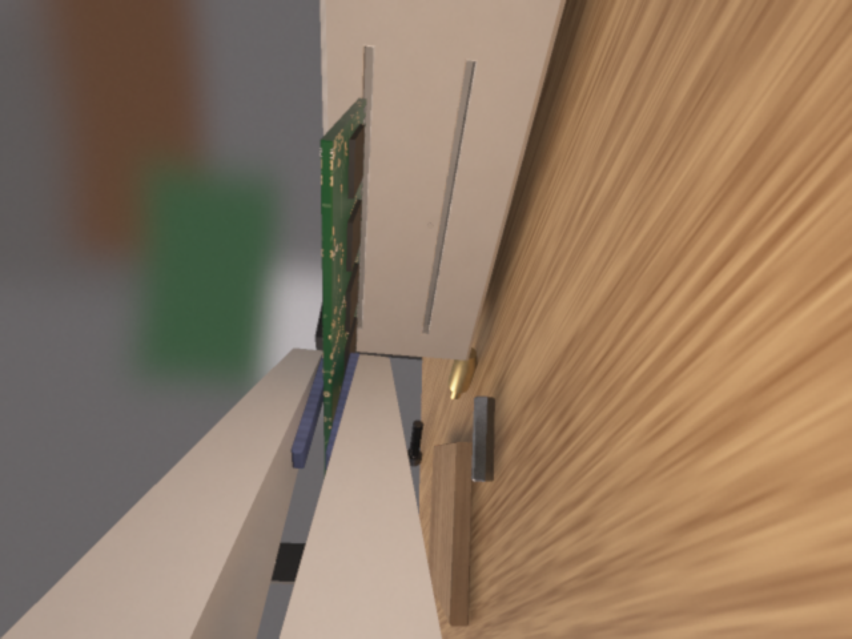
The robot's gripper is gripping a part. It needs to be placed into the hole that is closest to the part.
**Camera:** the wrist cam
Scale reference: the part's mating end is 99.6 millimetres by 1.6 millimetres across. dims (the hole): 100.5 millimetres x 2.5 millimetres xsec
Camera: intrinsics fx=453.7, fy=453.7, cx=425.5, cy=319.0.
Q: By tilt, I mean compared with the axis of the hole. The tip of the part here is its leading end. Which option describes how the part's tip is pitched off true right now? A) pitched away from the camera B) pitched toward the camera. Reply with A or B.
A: A
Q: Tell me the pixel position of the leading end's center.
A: [355, 310]
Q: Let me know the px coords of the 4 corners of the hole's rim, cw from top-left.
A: [363, 53], [373, 55], [361, 325], [355, 325]
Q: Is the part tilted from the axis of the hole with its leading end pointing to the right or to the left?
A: right
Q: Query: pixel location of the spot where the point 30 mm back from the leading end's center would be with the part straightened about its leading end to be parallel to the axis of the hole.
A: [339, 405]
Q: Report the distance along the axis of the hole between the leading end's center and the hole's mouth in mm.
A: 46.8 mm
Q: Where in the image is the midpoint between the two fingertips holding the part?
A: [341, 359]
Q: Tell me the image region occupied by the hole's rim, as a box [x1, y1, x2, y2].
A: [355, 53, 373, 325]
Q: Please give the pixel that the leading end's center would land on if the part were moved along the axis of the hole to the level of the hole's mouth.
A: [370, 219]
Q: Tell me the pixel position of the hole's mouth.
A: [362, 218]
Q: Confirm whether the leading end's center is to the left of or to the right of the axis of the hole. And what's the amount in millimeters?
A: right, 2.6 mm
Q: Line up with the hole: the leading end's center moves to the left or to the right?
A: left
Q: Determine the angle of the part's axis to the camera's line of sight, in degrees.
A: 34°
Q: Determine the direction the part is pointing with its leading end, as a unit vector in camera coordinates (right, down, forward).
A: [0.01, -0.55, 0.83]
